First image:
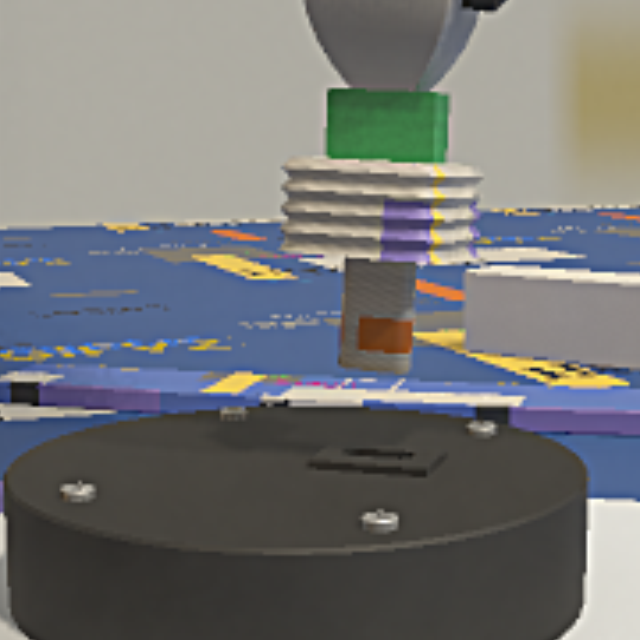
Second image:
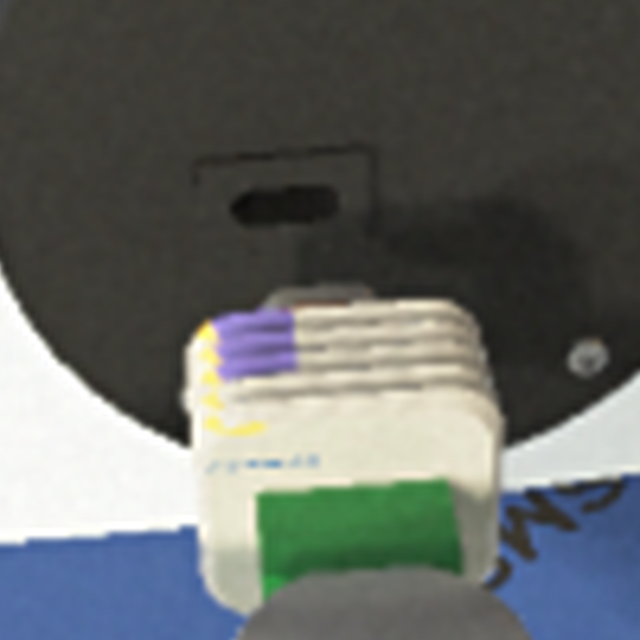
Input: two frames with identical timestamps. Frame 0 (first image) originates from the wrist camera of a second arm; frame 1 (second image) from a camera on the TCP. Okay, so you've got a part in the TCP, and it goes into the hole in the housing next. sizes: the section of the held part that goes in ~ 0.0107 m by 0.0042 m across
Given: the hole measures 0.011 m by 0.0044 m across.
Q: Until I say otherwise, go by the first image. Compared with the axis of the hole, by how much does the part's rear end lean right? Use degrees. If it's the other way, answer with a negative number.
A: +4
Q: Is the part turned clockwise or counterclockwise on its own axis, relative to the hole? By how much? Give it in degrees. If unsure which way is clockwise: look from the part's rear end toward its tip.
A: 0°
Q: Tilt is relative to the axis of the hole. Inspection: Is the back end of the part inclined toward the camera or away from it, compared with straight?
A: The back end is inclined 2° away from the camera.
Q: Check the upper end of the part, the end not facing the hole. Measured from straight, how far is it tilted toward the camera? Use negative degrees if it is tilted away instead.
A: -2°
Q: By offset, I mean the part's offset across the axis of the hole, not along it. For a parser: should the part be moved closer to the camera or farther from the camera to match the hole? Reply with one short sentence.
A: It should be moved closer to the camera.
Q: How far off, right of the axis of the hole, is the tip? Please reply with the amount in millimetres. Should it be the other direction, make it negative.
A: -0.5
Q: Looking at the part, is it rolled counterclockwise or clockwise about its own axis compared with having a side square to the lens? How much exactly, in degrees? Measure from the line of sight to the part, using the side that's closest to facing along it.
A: Clockwise, 17°
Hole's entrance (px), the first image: (377, 453)
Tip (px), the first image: (374, 369)
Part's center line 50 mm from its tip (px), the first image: (392, 22)
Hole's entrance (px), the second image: (286, 206)
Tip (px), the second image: (320, 302)
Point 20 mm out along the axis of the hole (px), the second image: (312, 320)
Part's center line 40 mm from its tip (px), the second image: (364, 602)
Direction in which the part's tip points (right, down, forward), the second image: [-0.12, -0.42, 0.90]
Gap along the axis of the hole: 11.4 mm
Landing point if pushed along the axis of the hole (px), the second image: (305, 238)
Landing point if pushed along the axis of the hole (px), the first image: (373, 446)
